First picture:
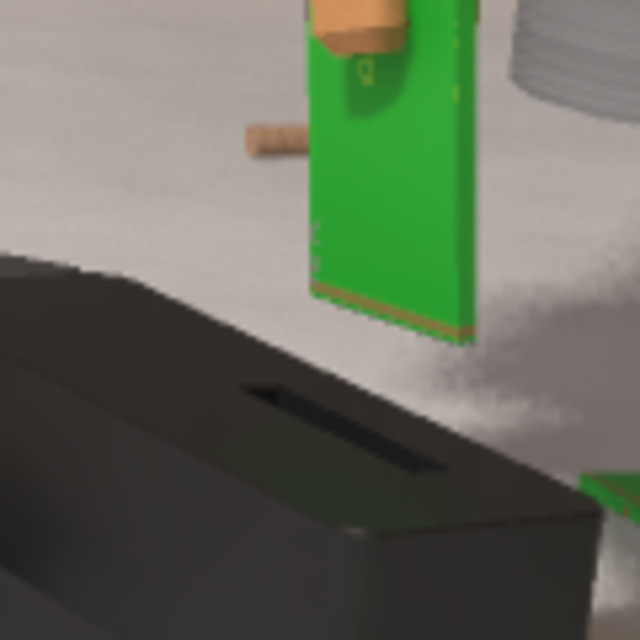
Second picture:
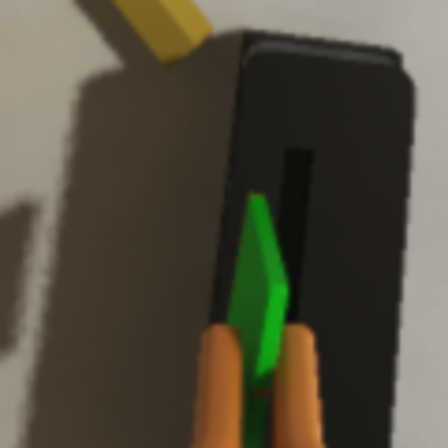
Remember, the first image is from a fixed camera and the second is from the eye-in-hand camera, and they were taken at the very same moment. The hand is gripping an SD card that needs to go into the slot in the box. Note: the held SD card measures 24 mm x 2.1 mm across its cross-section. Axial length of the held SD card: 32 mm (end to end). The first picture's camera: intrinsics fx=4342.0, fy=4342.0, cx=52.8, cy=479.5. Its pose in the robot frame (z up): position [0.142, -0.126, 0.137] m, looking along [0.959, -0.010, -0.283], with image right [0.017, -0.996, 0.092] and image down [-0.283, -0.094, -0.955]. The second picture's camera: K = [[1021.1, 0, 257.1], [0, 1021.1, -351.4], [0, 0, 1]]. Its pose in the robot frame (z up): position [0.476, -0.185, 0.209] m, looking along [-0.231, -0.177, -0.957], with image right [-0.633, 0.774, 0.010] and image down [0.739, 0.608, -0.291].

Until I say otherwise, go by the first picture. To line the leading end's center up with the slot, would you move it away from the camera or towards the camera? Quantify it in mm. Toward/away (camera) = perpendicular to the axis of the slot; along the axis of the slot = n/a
Towards, 7.3 mm

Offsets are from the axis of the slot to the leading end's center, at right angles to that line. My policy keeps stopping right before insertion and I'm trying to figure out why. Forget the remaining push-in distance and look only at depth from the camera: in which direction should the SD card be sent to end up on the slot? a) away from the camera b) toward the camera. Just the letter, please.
b
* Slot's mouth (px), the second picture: [289, 244]

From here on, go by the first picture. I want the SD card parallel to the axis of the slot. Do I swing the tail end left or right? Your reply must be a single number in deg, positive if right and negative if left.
7

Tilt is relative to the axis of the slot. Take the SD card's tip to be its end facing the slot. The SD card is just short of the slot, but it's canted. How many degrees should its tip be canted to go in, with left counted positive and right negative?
+7°
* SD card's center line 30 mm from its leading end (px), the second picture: [258, 395]
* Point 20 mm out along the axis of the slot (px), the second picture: [295, 284]
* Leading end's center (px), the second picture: [240, 284]
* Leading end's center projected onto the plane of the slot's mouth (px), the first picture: [381, 410]

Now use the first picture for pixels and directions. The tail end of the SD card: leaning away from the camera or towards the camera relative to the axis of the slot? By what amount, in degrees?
Away, 1 deg
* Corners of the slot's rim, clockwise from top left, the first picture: [237, 388], [279, 385], [454, 470], [411, 473]
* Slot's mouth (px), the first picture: [343, 428]
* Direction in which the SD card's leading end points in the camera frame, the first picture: [0.03, 0.97, 0.25]
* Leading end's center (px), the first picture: [391, 319]

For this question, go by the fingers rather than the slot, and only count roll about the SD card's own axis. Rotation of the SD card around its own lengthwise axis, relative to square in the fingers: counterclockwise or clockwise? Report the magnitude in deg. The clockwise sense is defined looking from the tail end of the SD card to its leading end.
Clockwise, 11 deg
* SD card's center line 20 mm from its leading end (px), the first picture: [390, 93]
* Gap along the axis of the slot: 8.3 mm
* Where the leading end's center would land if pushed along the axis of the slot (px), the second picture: [241, 267]
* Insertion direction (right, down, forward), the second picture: [-0.01, 0.29, 0.96]

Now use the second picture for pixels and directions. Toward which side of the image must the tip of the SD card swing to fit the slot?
Right

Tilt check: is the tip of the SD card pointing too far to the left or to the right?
left
